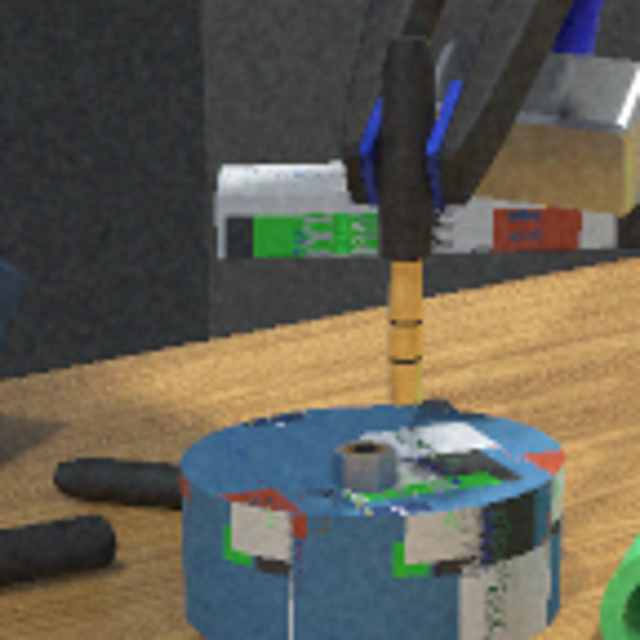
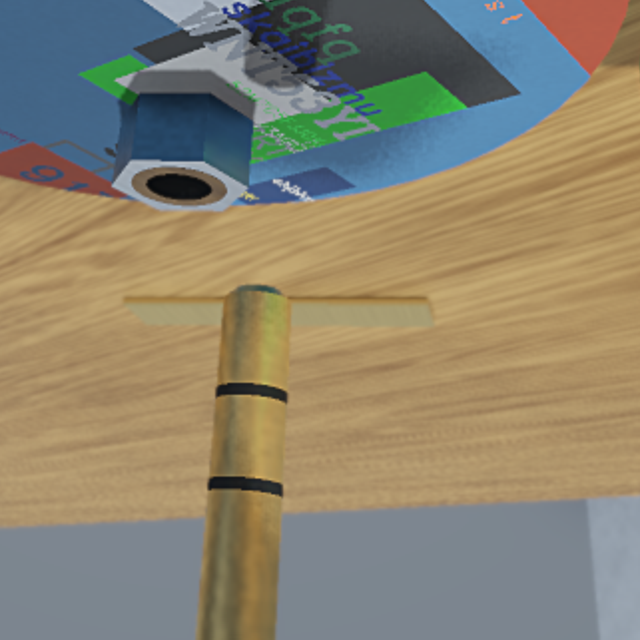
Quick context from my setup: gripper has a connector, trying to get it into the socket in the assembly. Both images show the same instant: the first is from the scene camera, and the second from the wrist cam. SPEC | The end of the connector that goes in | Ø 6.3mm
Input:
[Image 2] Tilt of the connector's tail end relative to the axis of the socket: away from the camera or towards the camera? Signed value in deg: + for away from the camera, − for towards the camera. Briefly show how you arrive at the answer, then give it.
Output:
Leading end at (258, 291)
20 mm back along its center line: (242, 527)
If it were straight, that would be at (242, 527)
The difference has a component of 0.0 px away from the camera
At about 1.32 px/mm, that's 0.0 / 1.32 = 0.0 mm
Its tail end leans asin(0.0 / 20) = 0° that way
Answer: 0
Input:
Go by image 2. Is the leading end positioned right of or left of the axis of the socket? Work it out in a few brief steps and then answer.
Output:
Leading end at (258, 291), socket at (179, 187)
Gap along the axis ≈ 9.9 mm
Pushed straight in, it lands at (264, 193)
Its miss has a component of 86.0 px right
Scale that way ≈ 10.2 px/mm
Offset = 86.0 / 10.2 = 8.4 mm
Answer: Right
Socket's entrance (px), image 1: (364, 449)
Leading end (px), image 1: (405, 404)
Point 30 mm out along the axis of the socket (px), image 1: (365, 302)
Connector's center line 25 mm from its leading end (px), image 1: (406, 280)
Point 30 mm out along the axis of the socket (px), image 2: (141, 520)
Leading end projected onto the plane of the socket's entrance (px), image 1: (404, 452)
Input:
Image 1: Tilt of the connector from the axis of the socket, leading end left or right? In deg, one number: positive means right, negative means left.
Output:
0
